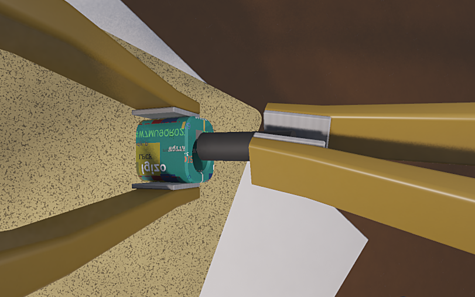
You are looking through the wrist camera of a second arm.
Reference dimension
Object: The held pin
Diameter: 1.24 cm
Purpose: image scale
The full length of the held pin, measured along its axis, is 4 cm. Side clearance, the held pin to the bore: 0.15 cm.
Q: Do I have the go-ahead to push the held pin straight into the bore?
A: Not yet. Move the held pin 0.0039 m down in the image and 0.0031 m farther from the camera. Then push it straight in.
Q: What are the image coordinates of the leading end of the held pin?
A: (203, 146)
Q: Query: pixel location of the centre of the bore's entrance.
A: (201, 155)
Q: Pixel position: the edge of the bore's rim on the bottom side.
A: (202, 172)
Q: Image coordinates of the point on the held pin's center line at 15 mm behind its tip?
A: (234, 146)
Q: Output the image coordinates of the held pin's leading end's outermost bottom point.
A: (203, 160)
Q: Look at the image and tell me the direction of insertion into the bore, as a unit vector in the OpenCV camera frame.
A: [-0.87, 0.00, 0.49]
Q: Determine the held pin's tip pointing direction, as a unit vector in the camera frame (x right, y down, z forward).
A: [-0.88, -0.02, 0.48]
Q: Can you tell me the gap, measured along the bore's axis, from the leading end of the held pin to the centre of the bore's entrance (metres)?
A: 0.0027 m
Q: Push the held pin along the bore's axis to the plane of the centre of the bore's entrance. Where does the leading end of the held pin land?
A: (198, 146)
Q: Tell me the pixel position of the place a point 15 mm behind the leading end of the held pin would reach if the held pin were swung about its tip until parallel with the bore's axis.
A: (234, 145)
